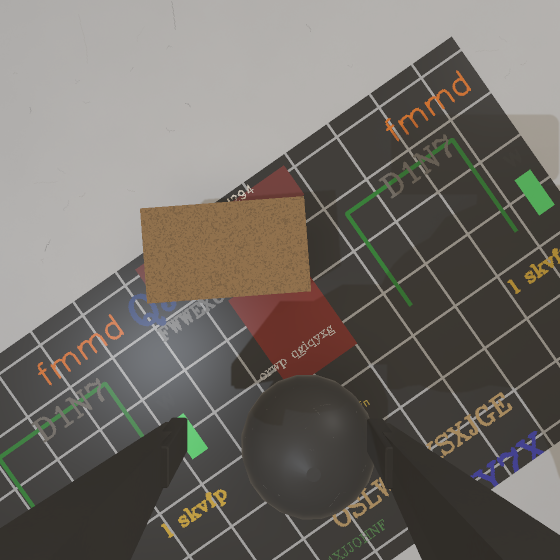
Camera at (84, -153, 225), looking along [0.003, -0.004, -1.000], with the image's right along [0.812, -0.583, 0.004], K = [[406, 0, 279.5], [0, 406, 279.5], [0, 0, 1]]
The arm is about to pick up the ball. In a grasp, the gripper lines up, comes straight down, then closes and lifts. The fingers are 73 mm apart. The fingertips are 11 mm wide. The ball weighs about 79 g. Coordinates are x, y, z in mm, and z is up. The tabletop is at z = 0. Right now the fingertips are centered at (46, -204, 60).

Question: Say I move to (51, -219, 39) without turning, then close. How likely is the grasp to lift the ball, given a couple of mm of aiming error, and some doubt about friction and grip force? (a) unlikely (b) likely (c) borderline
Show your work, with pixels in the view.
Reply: Open fingertips: (224, 437) and (383, 437)
Their height above the table: 39 mm
Way in: clear.
The fingers overlap it by 24 mm from their tips.
Width at the pads: 59 mm
Once gripped, the pads press on it about 10° from head-on.
Weight: about 79 g
Center of mass: (307, 442), 6 mm horizontally from the middle of where it's gripped
The pads can hold that.
Answer: b
